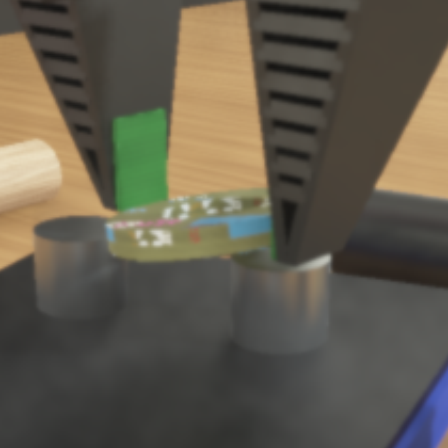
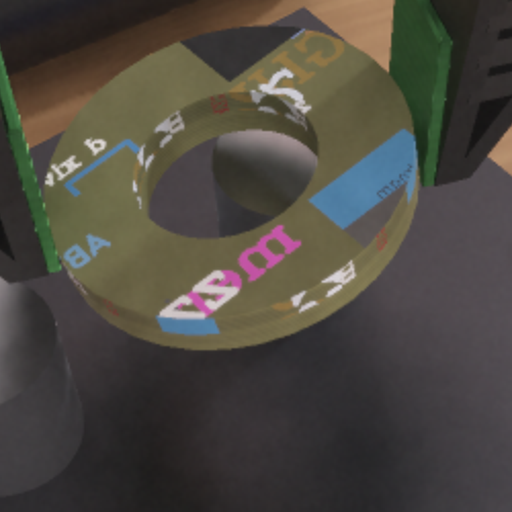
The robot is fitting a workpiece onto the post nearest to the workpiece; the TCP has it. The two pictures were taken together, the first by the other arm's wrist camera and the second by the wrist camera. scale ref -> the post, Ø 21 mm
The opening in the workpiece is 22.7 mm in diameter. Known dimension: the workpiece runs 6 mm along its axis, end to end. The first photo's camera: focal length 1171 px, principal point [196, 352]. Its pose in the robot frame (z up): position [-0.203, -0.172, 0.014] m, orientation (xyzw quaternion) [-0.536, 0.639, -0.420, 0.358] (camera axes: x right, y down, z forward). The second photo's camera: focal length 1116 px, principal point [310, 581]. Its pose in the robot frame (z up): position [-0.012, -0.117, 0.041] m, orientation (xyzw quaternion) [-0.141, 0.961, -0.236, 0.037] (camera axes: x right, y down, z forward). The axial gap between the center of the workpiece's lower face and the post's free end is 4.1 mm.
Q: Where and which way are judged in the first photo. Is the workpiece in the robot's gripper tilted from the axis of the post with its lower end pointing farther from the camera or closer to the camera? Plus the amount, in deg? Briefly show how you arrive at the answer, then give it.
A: If it were straight, the workpiece would be seen about 73° from end-on
It's seen about 80° from end-on
Its rear end leans 80 - 73 = 7° farther from the camera, so its lower end points closer to the camera
Answer: 7° closer
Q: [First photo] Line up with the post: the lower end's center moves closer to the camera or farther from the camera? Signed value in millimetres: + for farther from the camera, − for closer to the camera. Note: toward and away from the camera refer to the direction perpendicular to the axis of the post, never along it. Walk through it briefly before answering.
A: The first photo: lower end at [216, 236], post at [280, 255]
The second photo: lower end at [236, 199], post at [291, 159]
Let g be the gap along the axis, d the offset away from the first photo's camera, and s the offset to the right in the first photo
s ≈ -13.4 mm
In the first photo it looks 3.8 mm out along the axis: 0.95 g + 0.31 d + 0.01 s = 3.8
In the second photo it looks -6.9 mm across the axis (right is positive): -0.86 d + 0.51 s = -6.9
Solving: g = 4.1 mm, d = 0.1 mm
Answer: -0.1
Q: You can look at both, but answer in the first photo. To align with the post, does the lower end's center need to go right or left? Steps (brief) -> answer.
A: Lower end at [216, 236], post at [280, 255]
Gap along the axis ≈ 4.1 mm
Pushed straight on, it lands at [216, 255]
Its miss has a component of 63.7 px left
Scale that way ≈ 4.76 px/mm
Offset = 63.7 / 4.76 = 13.4 mm
Answer: right
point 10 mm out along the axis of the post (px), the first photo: [281, 209]
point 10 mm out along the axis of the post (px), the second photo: [289, 94]
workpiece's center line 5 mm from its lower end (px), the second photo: [226, 169]
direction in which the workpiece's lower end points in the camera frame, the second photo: [0.17, 0.41, 0.90]
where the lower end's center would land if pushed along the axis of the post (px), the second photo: [238, 224]
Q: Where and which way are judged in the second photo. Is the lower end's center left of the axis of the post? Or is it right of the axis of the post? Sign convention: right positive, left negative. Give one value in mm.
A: -7.2
